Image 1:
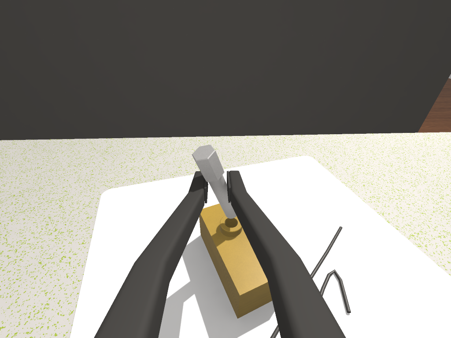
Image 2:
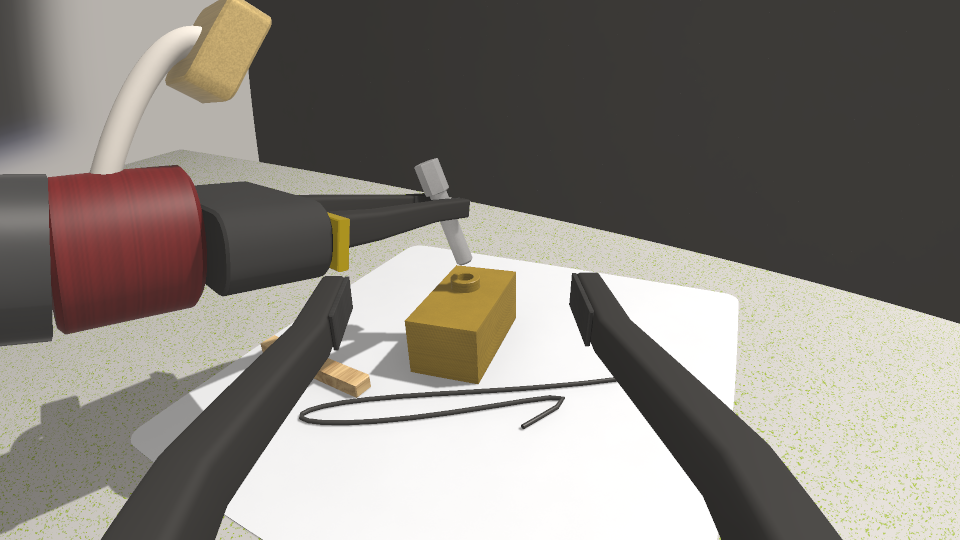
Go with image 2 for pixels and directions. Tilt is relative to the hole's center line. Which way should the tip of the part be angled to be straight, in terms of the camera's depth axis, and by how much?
Away from the camera, 6°
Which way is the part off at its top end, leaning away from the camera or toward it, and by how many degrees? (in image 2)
Away from the camera, 6°
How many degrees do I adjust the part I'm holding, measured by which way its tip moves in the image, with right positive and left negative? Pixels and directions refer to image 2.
-18°
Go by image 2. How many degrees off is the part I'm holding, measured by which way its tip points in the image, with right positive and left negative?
18°
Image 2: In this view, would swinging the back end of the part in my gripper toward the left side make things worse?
Yes
